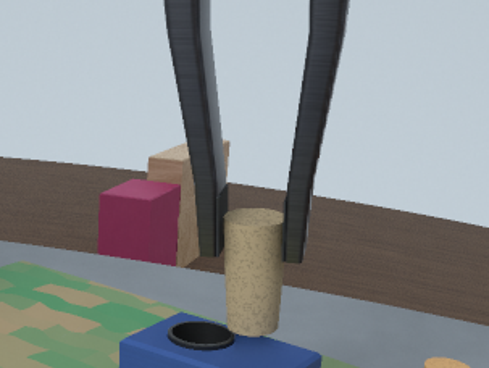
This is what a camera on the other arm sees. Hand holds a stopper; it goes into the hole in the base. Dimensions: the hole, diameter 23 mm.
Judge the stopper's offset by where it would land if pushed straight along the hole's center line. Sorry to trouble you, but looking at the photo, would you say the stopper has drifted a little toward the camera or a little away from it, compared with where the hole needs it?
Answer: away
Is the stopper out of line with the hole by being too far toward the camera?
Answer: No
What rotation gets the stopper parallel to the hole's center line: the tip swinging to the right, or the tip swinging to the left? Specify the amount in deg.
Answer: Left, 4°
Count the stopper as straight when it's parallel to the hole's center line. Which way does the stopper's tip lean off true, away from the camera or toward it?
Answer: Away
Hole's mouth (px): (201, 332)
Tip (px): (252, 325)
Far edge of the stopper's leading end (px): (252, 315)
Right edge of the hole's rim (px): (231, 335)
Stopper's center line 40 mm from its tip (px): (255, 228)
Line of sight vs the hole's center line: 68°
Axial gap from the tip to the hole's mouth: 2.4 mm
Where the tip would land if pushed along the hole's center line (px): (252, 331)
